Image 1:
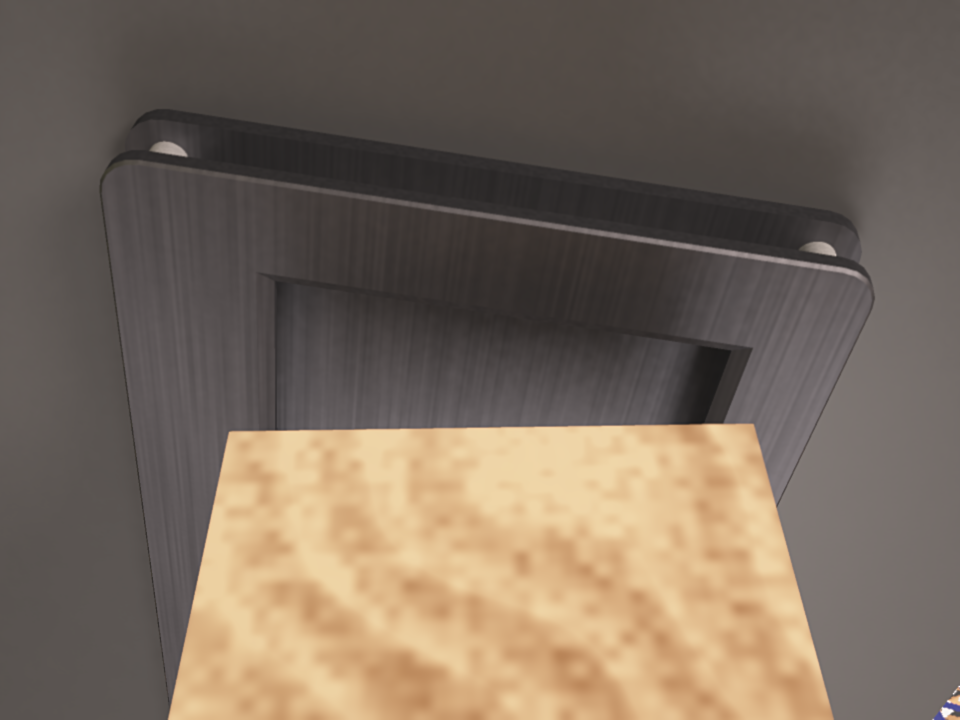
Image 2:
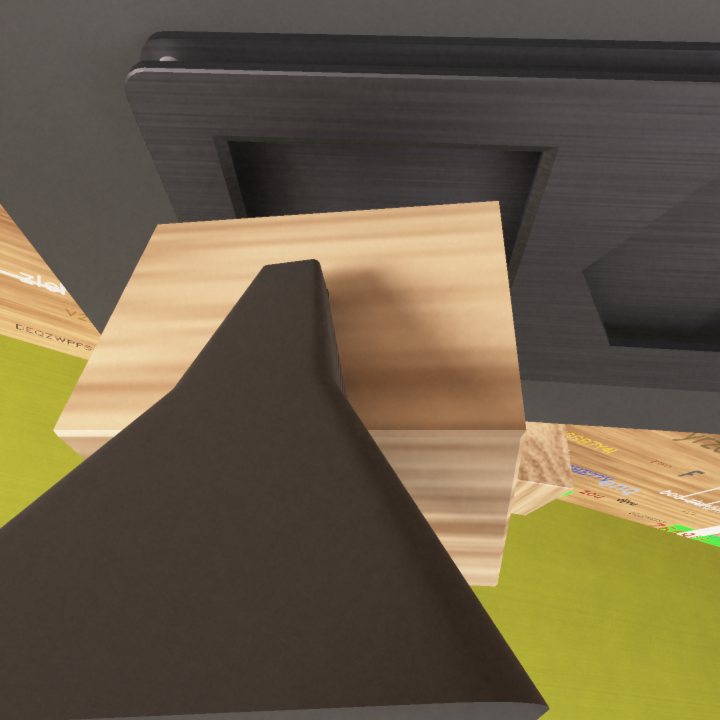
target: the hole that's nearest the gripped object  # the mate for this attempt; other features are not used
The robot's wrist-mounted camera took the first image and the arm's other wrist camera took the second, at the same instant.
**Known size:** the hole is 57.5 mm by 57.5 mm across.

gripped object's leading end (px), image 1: [491, 579]
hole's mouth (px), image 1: [474, 475]
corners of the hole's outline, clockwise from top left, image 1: [272, 287], [732, 357], [631, 621], [274, 567]
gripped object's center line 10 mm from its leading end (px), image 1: [493, 650]
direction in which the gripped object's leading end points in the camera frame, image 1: [-0.01, -0.68, 0.73]
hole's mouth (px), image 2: [380, 260]
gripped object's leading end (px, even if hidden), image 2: [347, 326]
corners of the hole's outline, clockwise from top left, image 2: [225, 145], [544, 156], [486, 339], [275, 327]
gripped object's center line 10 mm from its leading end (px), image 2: [342, 366]
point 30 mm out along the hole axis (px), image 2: [370, 375]
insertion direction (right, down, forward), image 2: [0.09, -0.85, 0.53]
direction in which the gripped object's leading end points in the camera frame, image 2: [0.09, -0.79, 0.61]
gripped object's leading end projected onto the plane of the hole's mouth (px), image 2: [357, 249]
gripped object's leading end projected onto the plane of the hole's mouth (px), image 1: [503, 454]
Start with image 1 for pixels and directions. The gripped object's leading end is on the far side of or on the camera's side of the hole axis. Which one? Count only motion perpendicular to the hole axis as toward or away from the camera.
camera's side
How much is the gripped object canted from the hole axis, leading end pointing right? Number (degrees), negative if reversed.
-5.9
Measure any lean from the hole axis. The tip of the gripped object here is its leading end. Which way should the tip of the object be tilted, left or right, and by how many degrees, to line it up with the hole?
Right, 5.9 degrees
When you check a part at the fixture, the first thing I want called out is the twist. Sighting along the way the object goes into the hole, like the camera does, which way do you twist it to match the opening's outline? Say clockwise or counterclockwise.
clockwise
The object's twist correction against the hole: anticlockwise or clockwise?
The twist correction is clockwise.
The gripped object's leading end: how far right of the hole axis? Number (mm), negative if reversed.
3.6
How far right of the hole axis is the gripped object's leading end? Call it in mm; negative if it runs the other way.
3.6
